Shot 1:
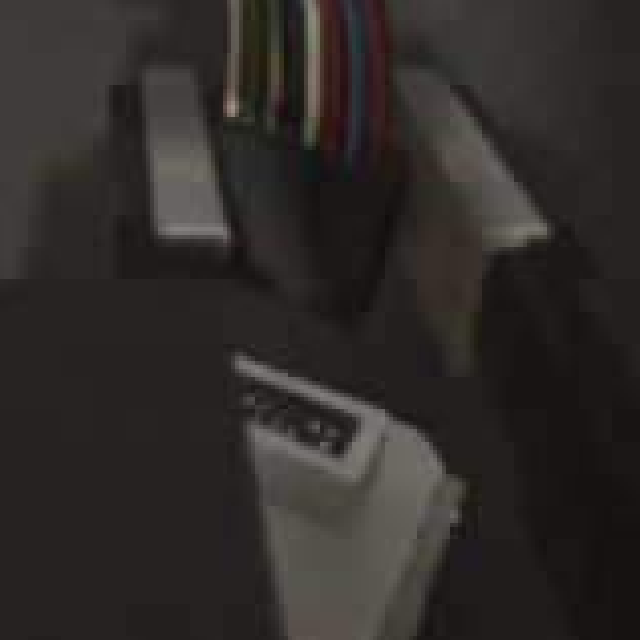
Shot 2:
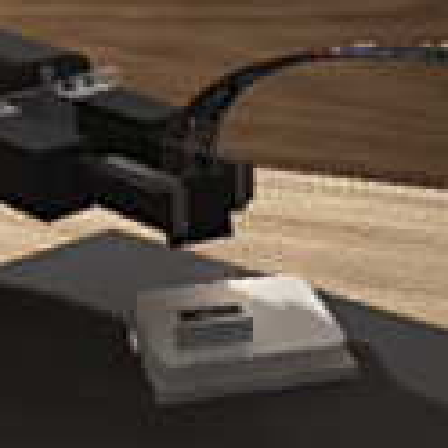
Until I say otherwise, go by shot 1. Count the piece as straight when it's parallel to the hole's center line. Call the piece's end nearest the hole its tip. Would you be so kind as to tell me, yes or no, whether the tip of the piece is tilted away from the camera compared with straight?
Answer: Yes
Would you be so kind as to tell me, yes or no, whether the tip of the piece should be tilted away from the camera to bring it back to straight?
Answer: No
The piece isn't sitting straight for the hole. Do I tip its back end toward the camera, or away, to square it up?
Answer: Away
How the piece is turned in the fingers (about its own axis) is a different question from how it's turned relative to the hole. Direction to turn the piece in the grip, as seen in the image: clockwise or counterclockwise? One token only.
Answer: counterclockwise
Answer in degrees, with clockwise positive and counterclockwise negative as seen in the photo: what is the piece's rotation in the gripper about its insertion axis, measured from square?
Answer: +32°
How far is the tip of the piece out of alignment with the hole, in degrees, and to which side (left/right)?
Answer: 4 degrees, left
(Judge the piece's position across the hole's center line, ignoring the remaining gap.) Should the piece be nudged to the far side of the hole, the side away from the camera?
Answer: Yes
